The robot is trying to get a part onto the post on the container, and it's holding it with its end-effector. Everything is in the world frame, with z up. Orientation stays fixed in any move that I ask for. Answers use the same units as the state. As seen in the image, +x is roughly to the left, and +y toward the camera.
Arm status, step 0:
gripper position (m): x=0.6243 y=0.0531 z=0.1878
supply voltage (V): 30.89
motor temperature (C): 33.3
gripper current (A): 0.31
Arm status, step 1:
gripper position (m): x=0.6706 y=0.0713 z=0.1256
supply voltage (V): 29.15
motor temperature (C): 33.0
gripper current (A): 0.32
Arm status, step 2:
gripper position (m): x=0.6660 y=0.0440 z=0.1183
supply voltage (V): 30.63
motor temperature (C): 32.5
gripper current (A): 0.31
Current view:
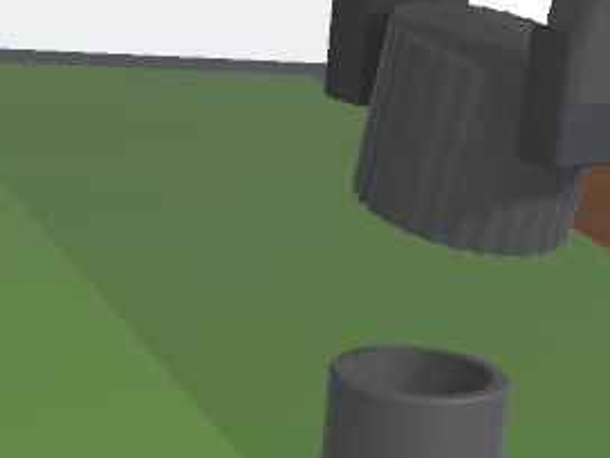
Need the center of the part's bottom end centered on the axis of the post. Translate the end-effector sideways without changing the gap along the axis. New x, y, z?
x=0.6704 y=0.0397 z=0.1183

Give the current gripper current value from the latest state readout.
0.31 A

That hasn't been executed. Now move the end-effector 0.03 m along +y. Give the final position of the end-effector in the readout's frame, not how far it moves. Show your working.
Now at x=0.6660 y=0.0440 z=0.1183
Move by x=0.0000 y=0.0300 z=0.0000
x: 0.6660 + 0.0000 = 0.6660
y: 0.0440 + 0.0300 = 0.0740
z: 0.1183 + 0.0000 = 0.1183
Answer: x=0.6660 y=0.0740 z=0.1183

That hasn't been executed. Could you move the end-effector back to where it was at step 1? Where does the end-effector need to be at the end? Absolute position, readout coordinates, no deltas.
x=0.6706 y=0.0713 z=0.1256
